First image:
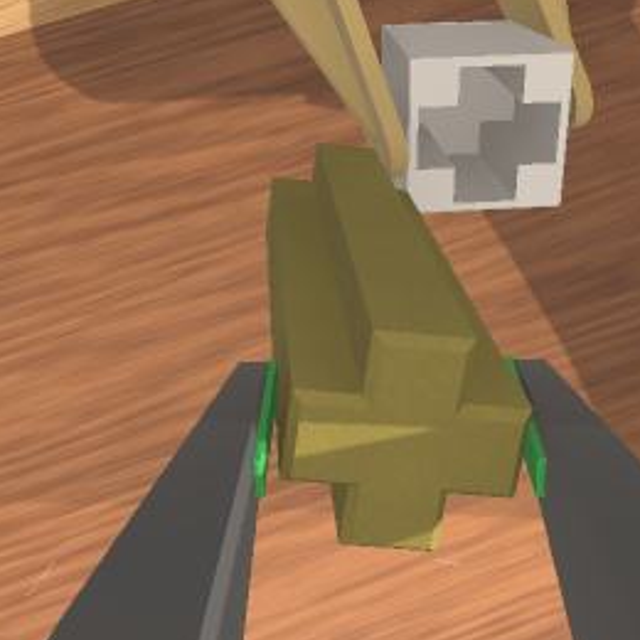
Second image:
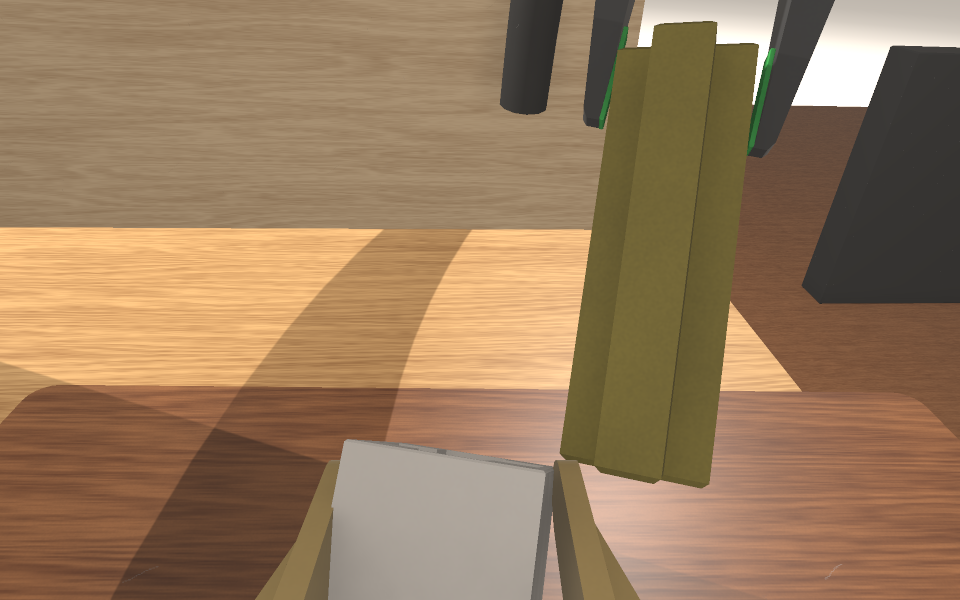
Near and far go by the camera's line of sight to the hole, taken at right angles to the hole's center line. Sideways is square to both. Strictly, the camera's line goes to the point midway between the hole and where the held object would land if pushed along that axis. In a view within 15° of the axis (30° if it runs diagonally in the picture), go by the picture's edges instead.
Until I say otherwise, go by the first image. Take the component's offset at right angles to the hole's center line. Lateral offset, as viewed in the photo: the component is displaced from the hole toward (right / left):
Left
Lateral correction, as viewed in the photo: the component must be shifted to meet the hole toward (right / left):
Right
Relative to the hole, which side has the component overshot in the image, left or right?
Left
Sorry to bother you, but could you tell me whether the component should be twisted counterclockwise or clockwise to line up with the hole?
Counterclockwise
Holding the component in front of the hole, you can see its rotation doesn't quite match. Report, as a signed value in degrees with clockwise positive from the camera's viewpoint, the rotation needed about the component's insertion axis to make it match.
-8 degrees
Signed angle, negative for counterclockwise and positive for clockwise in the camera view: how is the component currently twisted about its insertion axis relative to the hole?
8°
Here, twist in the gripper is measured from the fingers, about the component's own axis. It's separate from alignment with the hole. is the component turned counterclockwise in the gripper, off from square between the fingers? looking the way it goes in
no
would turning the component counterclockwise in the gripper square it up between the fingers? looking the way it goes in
yes
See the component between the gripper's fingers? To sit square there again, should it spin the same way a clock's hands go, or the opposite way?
It should spin the opposite way to a clock's hands, by 10°.
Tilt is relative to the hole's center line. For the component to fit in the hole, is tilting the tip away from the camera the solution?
No
